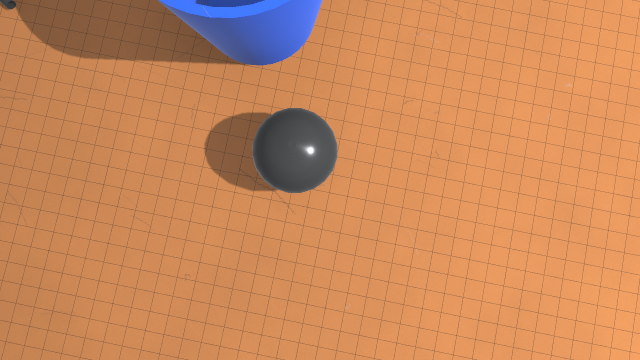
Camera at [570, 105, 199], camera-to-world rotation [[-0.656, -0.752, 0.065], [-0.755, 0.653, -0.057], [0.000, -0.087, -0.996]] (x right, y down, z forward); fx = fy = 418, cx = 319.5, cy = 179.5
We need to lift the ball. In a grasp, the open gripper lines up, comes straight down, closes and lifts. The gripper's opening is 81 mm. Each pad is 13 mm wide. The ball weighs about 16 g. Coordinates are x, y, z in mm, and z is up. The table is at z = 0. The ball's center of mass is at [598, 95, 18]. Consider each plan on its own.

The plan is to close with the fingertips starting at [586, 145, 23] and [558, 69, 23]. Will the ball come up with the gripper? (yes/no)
no

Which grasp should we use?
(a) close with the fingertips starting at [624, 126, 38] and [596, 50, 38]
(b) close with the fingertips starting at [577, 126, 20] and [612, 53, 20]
(b)
